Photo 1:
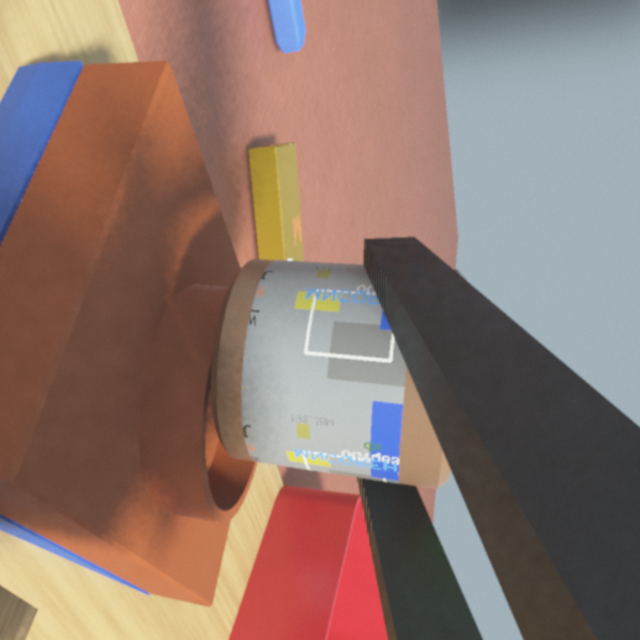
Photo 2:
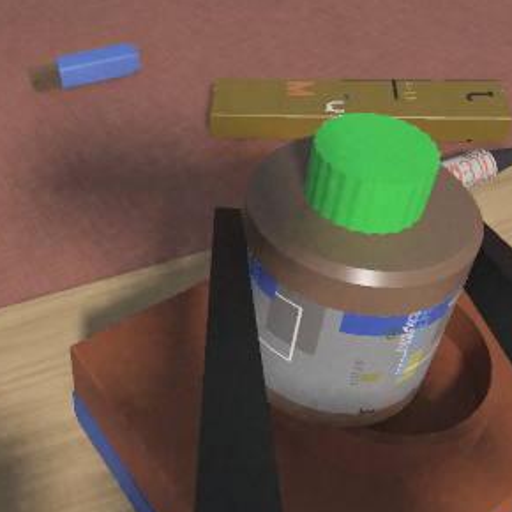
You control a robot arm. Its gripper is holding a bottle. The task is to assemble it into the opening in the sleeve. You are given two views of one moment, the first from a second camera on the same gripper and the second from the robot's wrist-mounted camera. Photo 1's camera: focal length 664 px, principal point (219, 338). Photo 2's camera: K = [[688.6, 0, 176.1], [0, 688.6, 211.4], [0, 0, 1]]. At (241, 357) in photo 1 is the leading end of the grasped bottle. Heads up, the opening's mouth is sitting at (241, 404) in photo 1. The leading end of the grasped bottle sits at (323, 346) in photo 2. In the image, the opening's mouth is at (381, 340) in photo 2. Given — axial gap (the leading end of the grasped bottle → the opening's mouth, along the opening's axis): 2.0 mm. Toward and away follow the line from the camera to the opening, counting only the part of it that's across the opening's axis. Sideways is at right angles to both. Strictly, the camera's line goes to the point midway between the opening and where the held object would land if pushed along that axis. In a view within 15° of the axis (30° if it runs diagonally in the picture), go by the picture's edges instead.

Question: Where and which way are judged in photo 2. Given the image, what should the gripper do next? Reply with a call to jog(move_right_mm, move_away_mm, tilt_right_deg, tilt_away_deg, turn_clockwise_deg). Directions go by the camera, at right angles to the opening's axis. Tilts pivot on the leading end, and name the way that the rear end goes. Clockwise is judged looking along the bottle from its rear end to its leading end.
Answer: jog(13.1, 10.0, 0, 0, 0)
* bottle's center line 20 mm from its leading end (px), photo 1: (322, 366)
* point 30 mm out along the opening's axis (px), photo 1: (357, 418)
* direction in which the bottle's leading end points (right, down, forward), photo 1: [-0.95, -0.09, 0.31]
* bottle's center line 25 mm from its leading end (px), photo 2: (341, 277)
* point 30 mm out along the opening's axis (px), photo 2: (410, 257)
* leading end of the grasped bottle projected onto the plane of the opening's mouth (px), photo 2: (322, 351)
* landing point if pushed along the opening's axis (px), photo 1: (233, 357)
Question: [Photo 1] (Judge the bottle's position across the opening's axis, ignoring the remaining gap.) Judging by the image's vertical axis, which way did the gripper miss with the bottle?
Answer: Up
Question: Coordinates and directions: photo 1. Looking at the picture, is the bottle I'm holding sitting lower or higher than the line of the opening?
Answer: higher
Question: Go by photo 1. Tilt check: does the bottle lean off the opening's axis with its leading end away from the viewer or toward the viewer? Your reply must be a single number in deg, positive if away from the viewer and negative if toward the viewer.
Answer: 0
